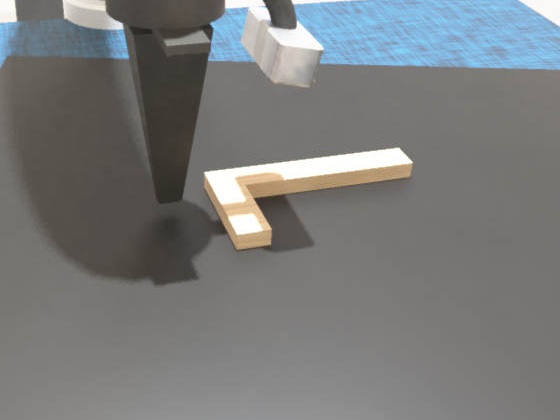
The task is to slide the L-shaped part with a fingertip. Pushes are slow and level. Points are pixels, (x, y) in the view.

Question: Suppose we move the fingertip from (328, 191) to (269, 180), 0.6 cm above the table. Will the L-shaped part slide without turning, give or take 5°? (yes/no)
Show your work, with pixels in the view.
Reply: In the view, it goes mostly left.
The center of mass is at (291, 185).
The push's line passes through the center of mass.
Pushing left, through the center of mass, slides it with almost no turn.
Answer: yes
